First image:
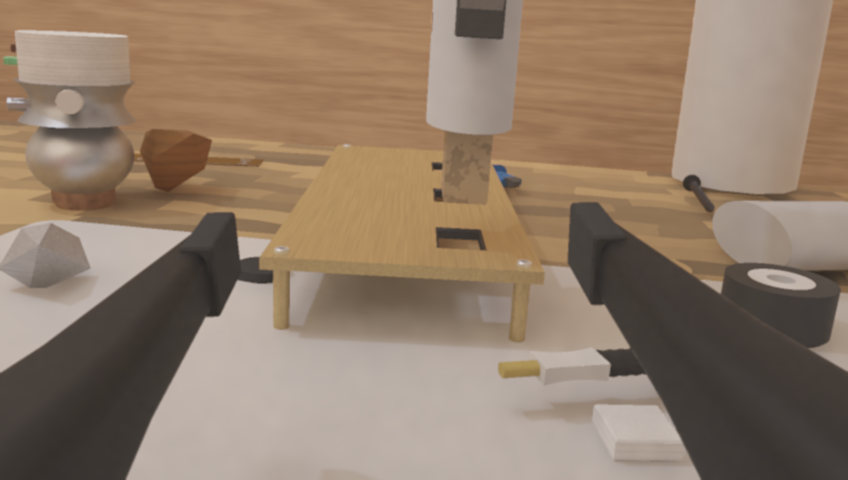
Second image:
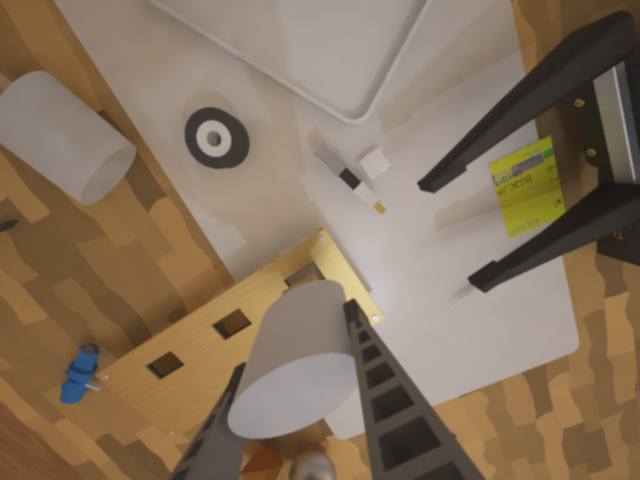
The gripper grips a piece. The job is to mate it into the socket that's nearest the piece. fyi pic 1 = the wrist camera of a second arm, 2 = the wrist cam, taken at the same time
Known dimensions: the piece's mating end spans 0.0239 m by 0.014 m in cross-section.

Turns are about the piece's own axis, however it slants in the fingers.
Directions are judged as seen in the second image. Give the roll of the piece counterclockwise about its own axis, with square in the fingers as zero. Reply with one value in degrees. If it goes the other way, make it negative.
0.0
